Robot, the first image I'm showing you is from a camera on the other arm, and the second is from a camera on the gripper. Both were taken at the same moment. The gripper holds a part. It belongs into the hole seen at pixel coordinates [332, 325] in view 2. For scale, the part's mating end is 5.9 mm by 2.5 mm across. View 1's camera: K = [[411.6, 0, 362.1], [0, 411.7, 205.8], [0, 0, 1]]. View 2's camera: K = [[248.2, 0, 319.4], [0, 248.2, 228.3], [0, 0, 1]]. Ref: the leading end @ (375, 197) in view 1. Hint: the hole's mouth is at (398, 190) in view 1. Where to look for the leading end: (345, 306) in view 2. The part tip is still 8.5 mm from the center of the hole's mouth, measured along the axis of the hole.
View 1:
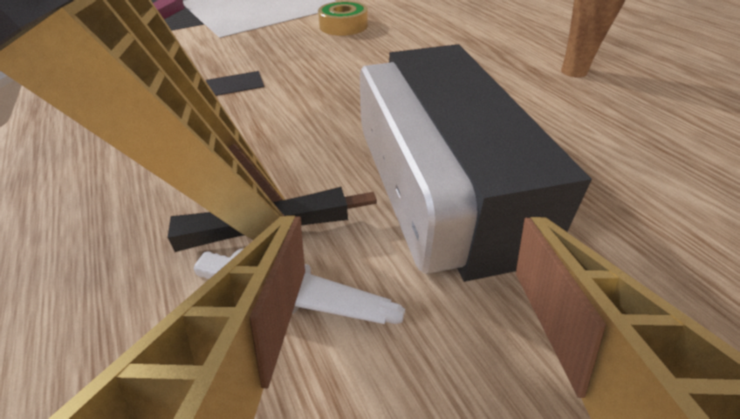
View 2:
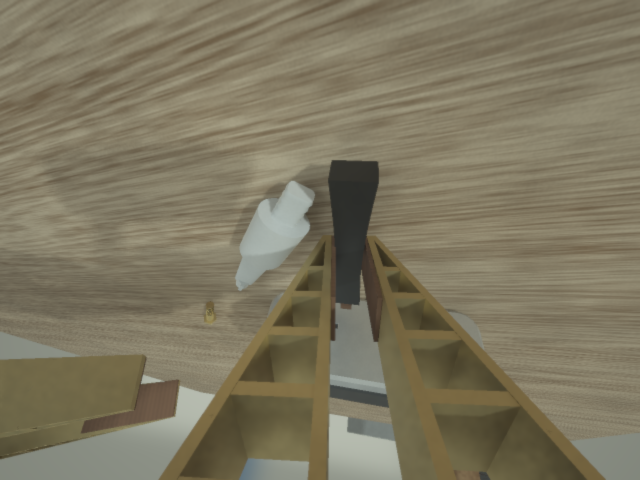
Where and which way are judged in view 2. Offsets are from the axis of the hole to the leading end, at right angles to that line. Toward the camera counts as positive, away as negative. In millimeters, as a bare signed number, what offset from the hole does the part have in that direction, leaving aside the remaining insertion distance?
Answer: -7.4
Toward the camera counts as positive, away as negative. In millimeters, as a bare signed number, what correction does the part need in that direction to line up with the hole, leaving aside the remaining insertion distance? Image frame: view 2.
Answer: 7.4
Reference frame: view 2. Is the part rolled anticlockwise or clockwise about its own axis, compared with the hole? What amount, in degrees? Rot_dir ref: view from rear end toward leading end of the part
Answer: anticlockwise, 1 degree
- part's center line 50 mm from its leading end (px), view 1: (264, 217)
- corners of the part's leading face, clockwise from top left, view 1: (373, 191), (377, 199), (377, 203), (373, 195)
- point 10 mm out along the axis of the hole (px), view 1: (375, 194)
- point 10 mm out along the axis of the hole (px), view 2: (332, 318)
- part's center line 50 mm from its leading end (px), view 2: (349, 253)
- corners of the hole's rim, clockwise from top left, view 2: (327, 322), (338, 323), (337, 328), (326, 327)
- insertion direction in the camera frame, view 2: [0.04, 0.65, 0.76]
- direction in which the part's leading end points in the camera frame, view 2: [0.05, 0.65, 0.76]
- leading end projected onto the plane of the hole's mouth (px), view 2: (345, 313)
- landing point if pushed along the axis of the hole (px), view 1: (393, 194)
